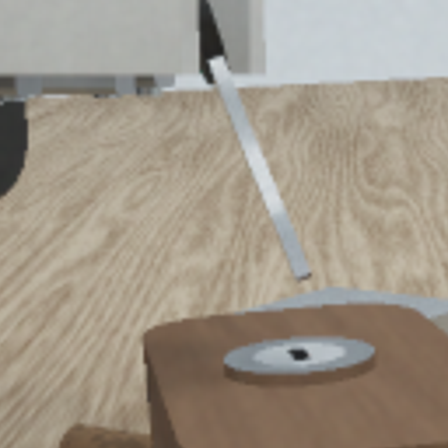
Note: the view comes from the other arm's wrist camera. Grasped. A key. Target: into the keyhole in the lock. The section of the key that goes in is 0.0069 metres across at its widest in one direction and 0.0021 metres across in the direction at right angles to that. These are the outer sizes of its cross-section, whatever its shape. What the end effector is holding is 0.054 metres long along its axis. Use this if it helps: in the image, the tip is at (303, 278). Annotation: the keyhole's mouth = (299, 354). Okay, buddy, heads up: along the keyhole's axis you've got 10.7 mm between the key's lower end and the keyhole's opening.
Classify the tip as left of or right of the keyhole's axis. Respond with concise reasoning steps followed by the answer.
Tip at (303, 278), keyhole at (299, 354)
Gap along the axis ≈ 10.7 mm
Pushed straight in, it lands at (308, 353)
Its miss has a component of 9.4 px right
Scale that way ≈ 7.17 px/mm
Offset = 9.4 / 7.17 = 1.3 mm
Final answer: Right

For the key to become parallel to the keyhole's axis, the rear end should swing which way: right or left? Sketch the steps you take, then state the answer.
Tip at (303, 278)
30 mm back along its center line: (226, 92)
If it were straight, that would be at (289, 56)
The difference has a component of 66.8 px left
At about 7.28 px/mm, that's 66.8 / 7.28 = 9.2 mm
Its rear end leans asin(9.2 / 30) = 18° that way, so its tip points right
Final answer: Right

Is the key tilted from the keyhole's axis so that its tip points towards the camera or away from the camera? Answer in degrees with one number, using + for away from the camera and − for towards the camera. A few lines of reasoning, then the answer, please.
If it were straight, the key would be seen about 79° from end-on
It's seen about 108° from end-on
Its rear end leans 108 - 79 = 29° away from the camera, so its tip points towards the camera
Final answer: -29

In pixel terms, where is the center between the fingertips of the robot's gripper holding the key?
(225, 28)

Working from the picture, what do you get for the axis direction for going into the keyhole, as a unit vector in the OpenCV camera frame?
[0.04, 0.96, 0.26]
